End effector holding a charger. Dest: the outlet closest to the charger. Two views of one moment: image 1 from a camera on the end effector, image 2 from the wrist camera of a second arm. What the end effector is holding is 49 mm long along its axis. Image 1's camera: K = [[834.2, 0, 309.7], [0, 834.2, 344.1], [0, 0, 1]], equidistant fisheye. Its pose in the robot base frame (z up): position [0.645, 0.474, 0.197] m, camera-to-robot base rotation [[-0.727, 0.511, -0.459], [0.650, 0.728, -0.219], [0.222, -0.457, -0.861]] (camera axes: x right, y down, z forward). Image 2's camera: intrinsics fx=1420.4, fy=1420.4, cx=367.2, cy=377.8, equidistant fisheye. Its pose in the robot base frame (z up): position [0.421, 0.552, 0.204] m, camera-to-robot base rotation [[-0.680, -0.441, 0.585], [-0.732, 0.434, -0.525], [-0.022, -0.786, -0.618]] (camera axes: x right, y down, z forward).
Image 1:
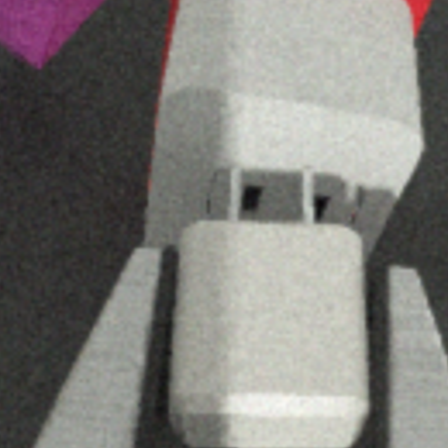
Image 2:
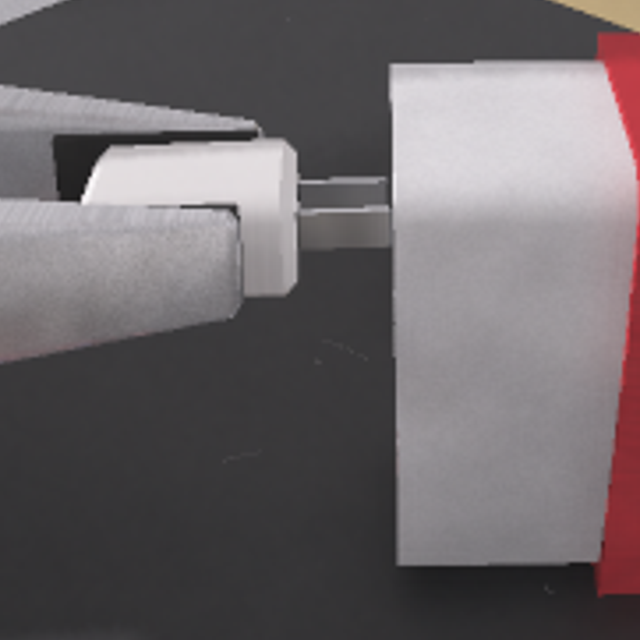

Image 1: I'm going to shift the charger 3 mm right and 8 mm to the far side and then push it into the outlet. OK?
Not yet. Swing the charger's back end 2° left, pivoting on its leading end. Twist it 8° clockwise, as seen from its back end. Then make that move, and push it straight in.

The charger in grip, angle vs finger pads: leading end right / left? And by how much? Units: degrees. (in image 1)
3° left
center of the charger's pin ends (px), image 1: (271, 177)
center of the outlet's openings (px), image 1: (283, 203)
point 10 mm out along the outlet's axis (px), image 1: (281, 246)
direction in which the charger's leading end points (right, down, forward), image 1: [-0.01, -0.88, 0.47]
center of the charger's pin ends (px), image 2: (389, 211)
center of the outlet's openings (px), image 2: (394, 264)
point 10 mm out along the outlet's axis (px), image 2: (333, 265)
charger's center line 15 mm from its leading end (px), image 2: (298, 214)
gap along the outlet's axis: 1 mm
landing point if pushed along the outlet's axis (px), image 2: (393, 211)
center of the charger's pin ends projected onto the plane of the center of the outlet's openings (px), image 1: (271, 174)

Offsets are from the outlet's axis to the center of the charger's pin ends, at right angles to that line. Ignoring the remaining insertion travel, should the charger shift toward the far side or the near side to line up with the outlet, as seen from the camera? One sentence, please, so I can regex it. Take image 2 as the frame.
It should shift toward the far side.

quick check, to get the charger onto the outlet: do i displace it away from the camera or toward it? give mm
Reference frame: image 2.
away from the camera, 1 mm
